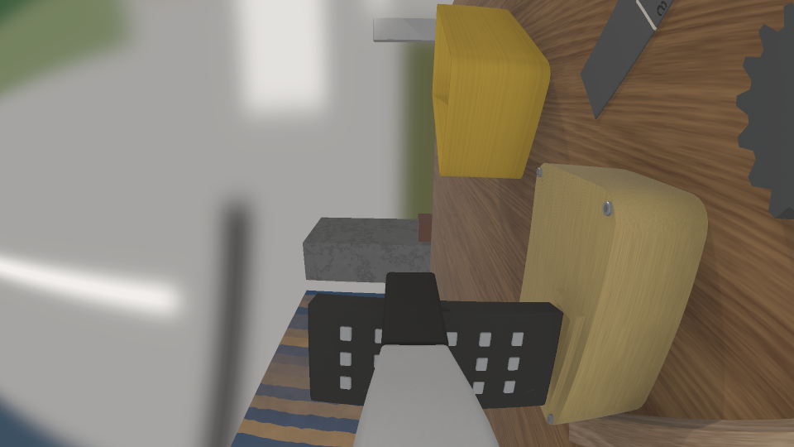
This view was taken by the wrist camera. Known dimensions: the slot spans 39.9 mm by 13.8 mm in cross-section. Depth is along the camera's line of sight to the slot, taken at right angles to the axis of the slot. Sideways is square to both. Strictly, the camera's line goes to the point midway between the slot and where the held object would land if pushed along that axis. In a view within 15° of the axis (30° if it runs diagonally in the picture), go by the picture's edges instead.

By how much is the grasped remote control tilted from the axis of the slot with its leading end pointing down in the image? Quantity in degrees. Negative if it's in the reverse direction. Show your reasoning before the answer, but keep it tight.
Leading end at [549, 354]
50 mm back along its center line: [421, 355]
If it were straight, that would be at [421, 359]
The difference has a component of 3.6 px up in the image
At about 2.67 px/mm, that's 3.6 / 2.67 = 1.3 mm
Its rear end leans asin(1.3 / 50) = 1° that way, so its leading end points down in the image
Answer: 1
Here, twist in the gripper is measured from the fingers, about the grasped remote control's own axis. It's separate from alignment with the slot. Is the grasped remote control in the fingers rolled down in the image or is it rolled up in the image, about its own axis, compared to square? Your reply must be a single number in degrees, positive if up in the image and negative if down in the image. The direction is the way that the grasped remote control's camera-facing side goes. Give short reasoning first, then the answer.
Across its leading end, its midline runs from [540, 395] to [556, 308]
Square in the fingers, that would run from [537, 389] to [561, 313]
So it's rolled about 13° up in the image
Answer: 13
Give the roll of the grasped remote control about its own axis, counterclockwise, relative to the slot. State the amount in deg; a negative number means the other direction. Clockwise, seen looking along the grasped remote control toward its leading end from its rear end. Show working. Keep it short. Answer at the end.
Across its leading end, its midline runs from [540, 395] to [556, 308]
Matched to the slot, that would run from [537, 389] to [561, 313]
So it's rolled about 13° counterclockwise
Answer: 13
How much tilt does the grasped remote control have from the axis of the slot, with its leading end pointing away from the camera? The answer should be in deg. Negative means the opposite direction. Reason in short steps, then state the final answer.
If it were straight, the grasped remote control would be seen about 67° from end-on
It's seen about 66° from end-on
Its rear end leans 67 - 66 = 1° towards the camera, so its leading end points away from the camera
Answer: 1
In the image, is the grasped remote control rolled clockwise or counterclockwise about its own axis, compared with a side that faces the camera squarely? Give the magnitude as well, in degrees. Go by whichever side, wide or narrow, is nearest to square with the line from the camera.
Clockwise, 25°
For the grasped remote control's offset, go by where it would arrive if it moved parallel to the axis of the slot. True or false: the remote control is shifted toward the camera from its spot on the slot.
True
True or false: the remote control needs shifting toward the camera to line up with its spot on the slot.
False
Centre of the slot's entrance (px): [552, 352]
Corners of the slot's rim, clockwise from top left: [557, 302], [570, 320], [546, 397], [537, 377]
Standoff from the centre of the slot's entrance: 4.3 mm
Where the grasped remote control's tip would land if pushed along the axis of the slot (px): [558, 353]
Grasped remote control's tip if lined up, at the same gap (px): [543, 352]
